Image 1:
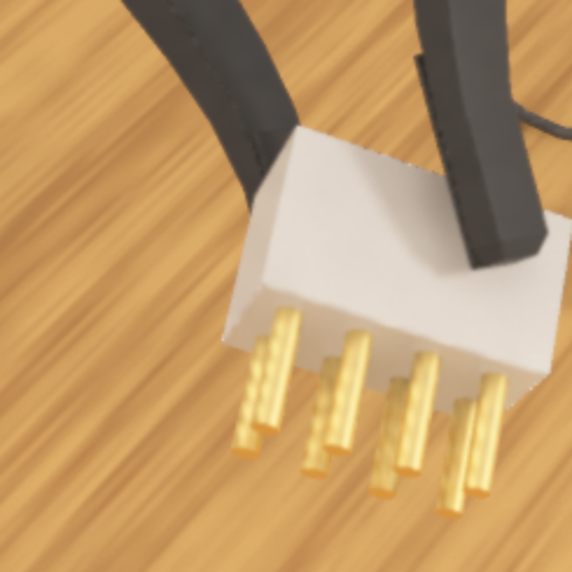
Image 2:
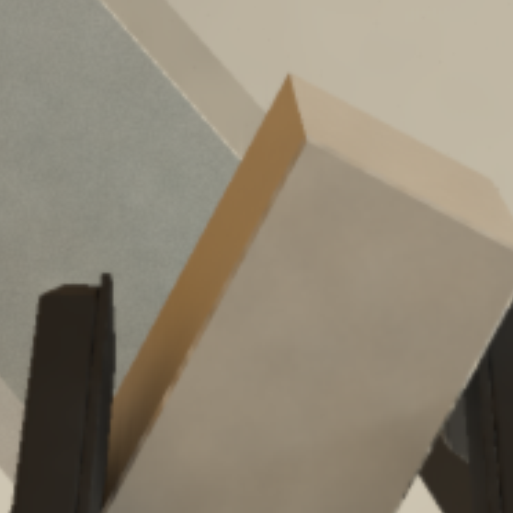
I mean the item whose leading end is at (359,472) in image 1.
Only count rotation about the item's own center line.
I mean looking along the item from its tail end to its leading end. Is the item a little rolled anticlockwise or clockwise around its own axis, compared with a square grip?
clockwise

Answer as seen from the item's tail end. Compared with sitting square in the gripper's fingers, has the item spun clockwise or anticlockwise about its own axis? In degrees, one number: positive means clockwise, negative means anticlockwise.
+27

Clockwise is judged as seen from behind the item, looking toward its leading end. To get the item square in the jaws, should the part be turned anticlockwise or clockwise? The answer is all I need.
anticlockwise
